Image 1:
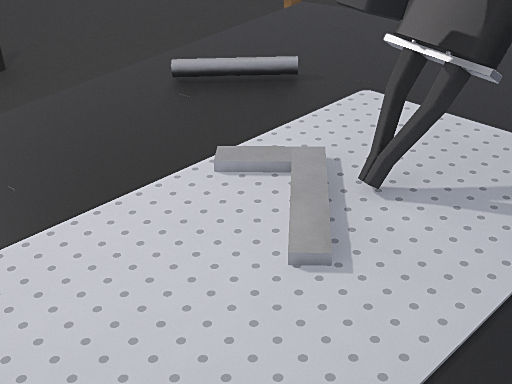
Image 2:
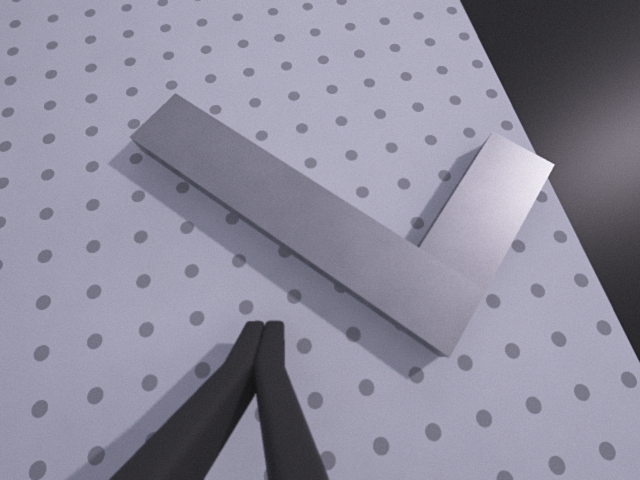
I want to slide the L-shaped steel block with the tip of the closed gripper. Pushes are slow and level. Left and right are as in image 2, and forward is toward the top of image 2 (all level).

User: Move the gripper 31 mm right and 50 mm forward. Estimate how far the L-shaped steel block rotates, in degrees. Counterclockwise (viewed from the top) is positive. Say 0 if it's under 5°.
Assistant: 0

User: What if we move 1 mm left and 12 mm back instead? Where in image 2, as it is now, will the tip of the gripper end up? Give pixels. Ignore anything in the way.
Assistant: [260, 374]
